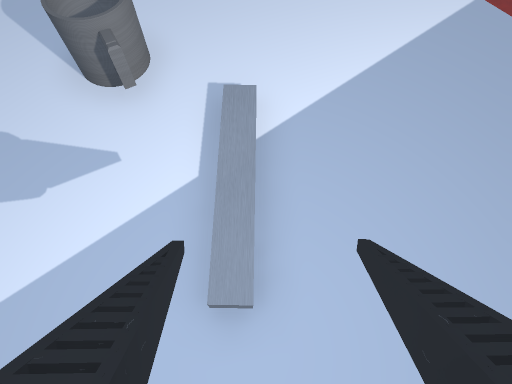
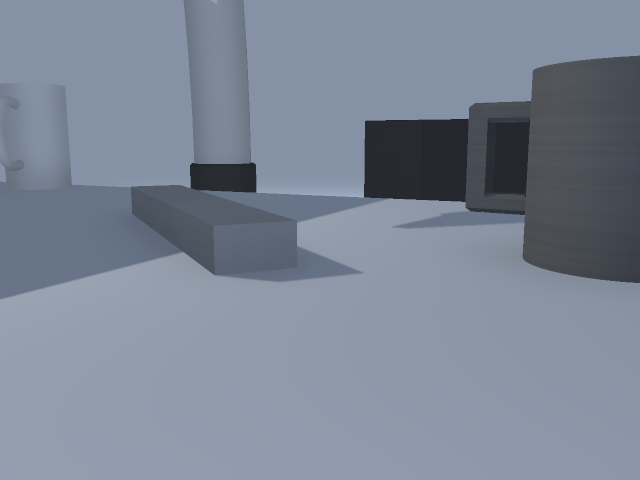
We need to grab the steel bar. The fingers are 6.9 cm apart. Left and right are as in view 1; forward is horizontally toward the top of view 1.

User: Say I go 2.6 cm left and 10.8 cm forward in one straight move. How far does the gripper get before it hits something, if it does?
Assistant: All the way
